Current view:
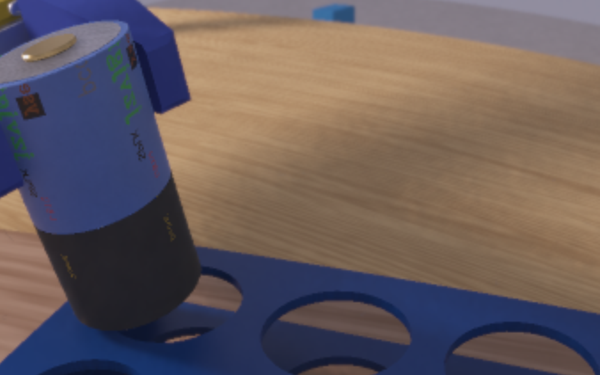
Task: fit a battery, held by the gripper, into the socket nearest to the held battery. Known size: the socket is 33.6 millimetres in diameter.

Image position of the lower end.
[136, 285]
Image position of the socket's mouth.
[174, 300]
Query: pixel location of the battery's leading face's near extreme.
[143, 326]
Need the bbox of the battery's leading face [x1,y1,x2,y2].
[73, 244, 201, 331]
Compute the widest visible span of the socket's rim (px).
136 px
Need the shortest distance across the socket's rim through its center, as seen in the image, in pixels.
74 px
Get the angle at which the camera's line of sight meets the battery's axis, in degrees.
56.2 degrees
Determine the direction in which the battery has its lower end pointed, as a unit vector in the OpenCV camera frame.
[0.15, 0.74, 0.66]
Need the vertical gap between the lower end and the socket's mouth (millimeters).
5.0 mm
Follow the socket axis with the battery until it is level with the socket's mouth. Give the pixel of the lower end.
[139, 302]
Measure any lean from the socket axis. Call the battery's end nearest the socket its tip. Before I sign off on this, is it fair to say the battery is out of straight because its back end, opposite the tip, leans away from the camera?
No
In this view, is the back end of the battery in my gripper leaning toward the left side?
Yes
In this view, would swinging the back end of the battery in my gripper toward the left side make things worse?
Yes
